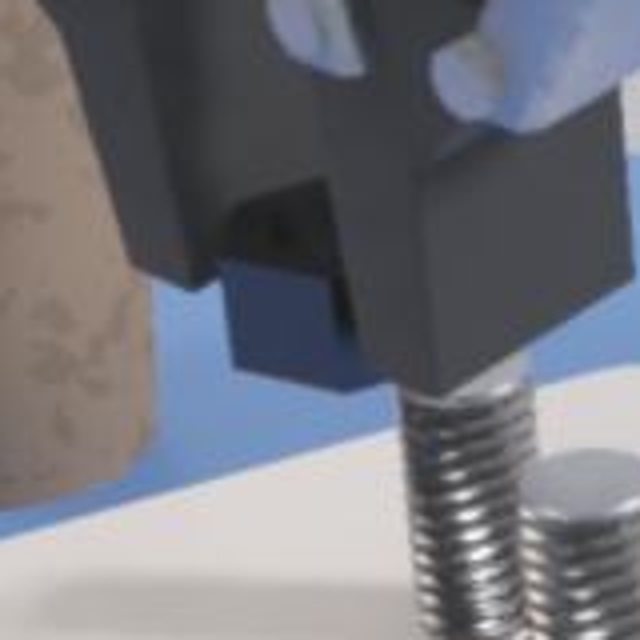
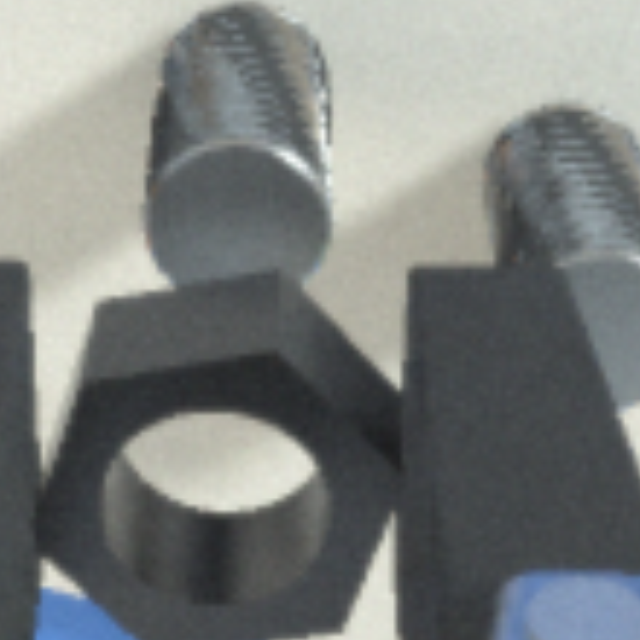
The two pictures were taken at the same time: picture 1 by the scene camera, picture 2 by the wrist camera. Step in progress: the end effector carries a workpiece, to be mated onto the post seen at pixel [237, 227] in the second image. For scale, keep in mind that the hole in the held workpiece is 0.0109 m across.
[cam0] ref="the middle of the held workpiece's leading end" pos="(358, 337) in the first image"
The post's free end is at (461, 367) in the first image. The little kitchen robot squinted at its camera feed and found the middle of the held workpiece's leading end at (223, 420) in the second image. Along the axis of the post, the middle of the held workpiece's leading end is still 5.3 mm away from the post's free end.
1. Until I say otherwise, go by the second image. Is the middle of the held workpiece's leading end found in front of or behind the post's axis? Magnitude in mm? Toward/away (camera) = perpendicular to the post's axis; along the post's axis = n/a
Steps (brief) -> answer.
The second image: leading end at (223, 420), post at (237, 227)
The first image: leading end at (358, 337), post at (461, 367)
Let g be the gap along the axis, d the offset away from the second image's camera, and s the offset to the right in the second image
s ≈ -0.3 mm
In the second image it looks 9.7 mm out along the axis: 0.44 g + 0.9 d = 9.7
In the first image it looks 2.6 mm out along the axis: 0.9 g - 0.27 d - 0.35 s = 2.6
Solving: g = 5.2 mm, d = 8.2 mm
=> behind, 8.2 mm
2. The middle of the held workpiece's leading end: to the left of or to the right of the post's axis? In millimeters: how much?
left, 0.3 mm
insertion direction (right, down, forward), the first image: [0.08, 0.85, 0.52]
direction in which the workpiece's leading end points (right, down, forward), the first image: [0.09, 0.86, 0.51]
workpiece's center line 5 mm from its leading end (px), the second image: (218, 472)
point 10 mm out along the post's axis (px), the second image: (233, 320)
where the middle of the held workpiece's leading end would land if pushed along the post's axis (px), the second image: (225, 369)
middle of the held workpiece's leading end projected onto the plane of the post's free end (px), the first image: (366, 407)
